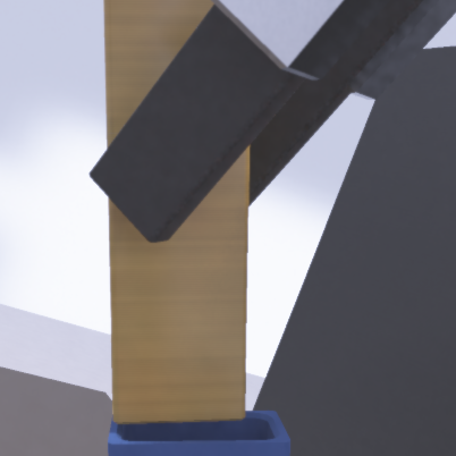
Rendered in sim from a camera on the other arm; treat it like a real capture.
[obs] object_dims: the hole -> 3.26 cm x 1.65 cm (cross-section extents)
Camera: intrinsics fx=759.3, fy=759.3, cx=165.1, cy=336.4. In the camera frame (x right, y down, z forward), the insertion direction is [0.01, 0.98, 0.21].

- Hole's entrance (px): [196, 426]
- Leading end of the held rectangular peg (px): [177, 414]
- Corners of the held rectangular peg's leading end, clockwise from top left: [115, 408], [234, 404], [243, 420], [115, 424]
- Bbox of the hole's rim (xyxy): [120, 413, 277, 439]
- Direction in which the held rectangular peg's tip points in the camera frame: [0.01, 0.98, 0.21]
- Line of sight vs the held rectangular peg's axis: 72°
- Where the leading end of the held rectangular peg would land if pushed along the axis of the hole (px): [177, 421]
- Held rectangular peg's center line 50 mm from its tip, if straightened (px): [176, 183]
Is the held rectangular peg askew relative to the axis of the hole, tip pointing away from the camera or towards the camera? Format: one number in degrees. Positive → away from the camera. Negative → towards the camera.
0
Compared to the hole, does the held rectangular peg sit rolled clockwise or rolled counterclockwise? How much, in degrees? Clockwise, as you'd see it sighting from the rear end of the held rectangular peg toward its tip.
Counterclockwise, 4°
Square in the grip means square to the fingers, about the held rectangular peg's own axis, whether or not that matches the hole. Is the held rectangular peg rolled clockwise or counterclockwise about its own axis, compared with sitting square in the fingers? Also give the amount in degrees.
Counterclockwise, 32°
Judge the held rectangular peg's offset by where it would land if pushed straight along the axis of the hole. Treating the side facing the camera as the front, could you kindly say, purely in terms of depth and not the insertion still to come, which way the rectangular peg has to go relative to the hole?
Toward the front
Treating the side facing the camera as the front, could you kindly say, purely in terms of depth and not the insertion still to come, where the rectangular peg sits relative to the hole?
Behind it
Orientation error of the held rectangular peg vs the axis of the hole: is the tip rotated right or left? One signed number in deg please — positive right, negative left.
0
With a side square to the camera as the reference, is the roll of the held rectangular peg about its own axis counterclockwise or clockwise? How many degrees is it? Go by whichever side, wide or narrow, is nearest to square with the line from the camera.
Counterclockwise, 5°
